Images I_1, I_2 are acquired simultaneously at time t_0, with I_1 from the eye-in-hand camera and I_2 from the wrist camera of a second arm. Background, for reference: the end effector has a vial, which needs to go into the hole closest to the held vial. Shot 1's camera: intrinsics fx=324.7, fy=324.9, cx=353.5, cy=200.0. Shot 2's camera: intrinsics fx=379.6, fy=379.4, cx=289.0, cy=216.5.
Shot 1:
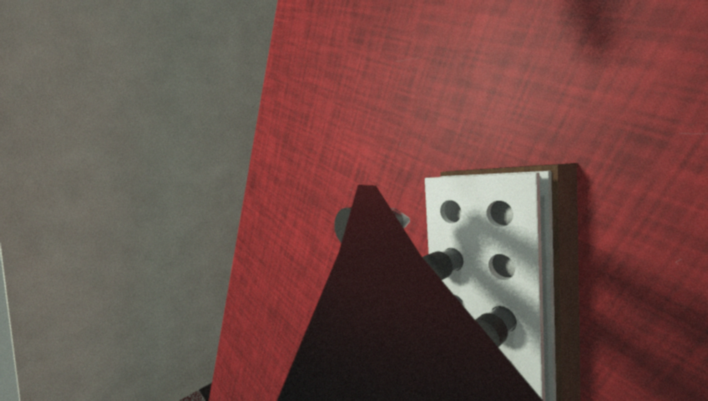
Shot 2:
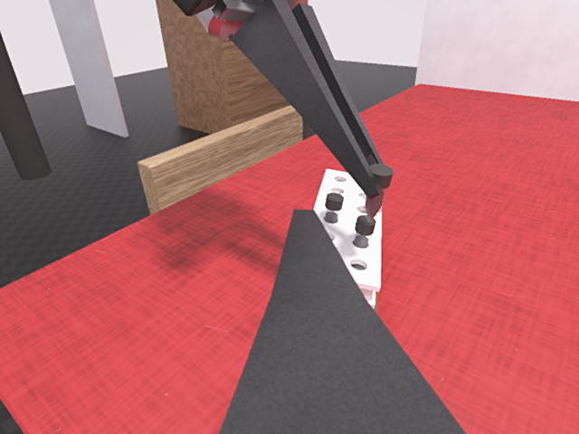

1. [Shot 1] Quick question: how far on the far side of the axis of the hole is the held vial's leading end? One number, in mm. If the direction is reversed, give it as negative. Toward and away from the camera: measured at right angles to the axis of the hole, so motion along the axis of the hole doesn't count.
-1
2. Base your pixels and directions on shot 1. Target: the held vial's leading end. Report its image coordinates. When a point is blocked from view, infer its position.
(407, 220)
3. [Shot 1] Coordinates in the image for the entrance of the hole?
(450, 211)
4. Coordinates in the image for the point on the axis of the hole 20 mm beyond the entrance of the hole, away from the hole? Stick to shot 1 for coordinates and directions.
(429, 216)
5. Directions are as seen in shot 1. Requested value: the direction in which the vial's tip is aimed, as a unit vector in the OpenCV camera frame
[0.71, -0.02, 0.70]
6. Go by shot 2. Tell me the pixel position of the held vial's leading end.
(369, 220)
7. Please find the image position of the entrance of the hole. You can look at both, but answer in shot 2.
(358, 264)
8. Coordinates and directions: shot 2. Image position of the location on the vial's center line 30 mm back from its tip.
(378, 182)
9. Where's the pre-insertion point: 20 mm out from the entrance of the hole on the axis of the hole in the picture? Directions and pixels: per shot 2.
(364, 242)
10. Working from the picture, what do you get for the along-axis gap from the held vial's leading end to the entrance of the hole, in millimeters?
39 mm
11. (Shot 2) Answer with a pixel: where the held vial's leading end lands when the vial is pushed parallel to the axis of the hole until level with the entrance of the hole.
(358, 265)
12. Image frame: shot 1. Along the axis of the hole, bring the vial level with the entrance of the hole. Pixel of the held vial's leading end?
(450, 209)
